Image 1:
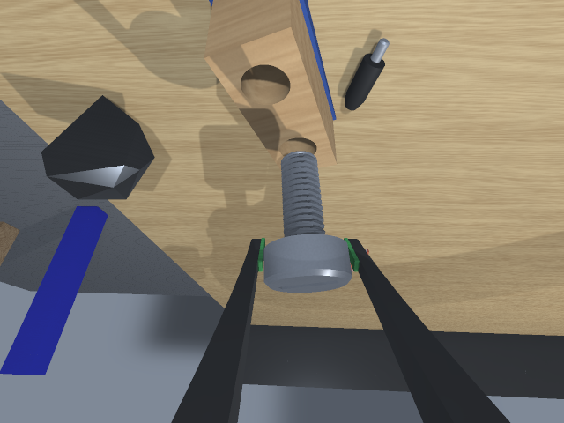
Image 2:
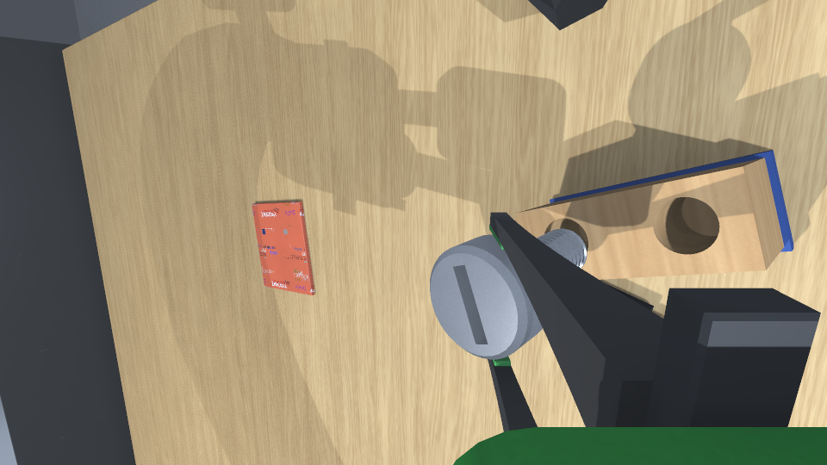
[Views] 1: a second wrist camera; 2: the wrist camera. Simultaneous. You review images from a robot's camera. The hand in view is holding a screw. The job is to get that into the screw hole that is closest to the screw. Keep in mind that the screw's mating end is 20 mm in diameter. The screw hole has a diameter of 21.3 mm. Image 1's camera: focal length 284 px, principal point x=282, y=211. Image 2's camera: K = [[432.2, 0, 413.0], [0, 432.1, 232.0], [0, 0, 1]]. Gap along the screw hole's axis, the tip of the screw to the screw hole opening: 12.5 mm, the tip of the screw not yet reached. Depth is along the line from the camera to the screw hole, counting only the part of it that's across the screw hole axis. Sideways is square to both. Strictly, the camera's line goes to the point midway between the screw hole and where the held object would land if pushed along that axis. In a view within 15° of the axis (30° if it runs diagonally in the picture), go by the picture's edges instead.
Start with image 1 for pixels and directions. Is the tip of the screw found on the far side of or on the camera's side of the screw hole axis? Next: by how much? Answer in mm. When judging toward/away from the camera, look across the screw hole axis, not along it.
6.4 mm to the camera's side
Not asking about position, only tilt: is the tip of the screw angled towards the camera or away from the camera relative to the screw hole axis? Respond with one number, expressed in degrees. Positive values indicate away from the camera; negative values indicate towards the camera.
2.6
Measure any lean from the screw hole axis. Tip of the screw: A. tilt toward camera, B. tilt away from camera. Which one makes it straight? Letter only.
A
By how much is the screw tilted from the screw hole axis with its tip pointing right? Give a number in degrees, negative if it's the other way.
-2.1
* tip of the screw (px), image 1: x=298, y=161
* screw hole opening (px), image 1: x=298, y=149
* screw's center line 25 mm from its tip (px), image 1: x=302, y=202
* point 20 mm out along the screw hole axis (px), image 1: x=299, y=180
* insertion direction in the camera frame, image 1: [0.00, -0.92, 0.40]
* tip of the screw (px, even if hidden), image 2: x=564, y=250
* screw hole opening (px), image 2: x=565, y=241
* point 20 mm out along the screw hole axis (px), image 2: x=541, y=251
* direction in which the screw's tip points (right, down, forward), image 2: [0.69, -0.23, 0.68]
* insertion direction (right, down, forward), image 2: [0.73, -0.19, 0.66]
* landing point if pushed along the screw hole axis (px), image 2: x=579, y=244
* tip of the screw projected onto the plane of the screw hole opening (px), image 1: x=298, y=142
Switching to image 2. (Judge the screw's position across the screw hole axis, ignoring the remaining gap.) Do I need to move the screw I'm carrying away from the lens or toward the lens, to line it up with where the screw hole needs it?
I need to move it away from the lens.
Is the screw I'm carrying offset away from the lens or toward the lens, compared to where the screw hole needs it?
It's offset toward the lens.
